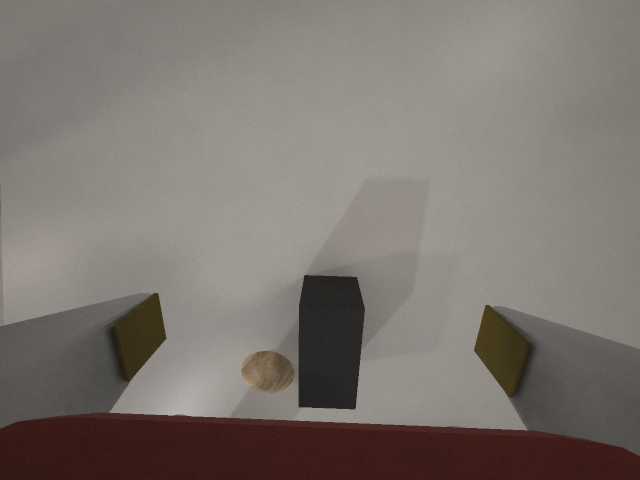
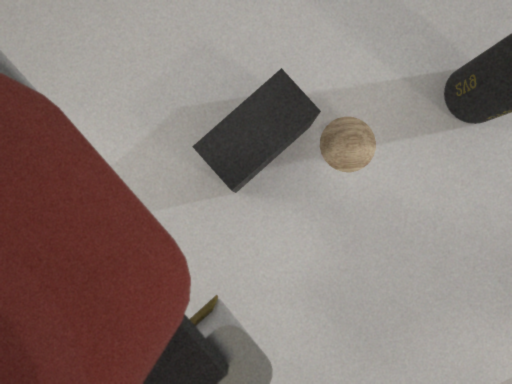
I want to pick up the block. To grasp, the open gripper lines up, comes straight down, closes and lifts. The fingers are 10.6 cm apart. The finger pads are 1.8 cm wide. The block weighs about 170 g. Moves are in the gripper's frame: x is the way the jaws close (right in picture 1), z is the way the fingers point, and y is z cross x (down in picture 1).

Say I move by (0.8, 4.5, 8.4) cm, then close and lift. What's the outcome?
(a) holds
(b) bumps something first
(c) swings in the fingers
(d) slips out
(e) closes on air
a

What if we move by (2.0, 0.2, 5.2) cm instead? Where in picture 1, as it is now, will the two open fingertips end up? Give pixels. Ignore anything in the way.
(258, 263) and (461, 270)

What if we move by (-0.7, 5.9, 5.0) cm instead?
(217, 351) and (398, 359)
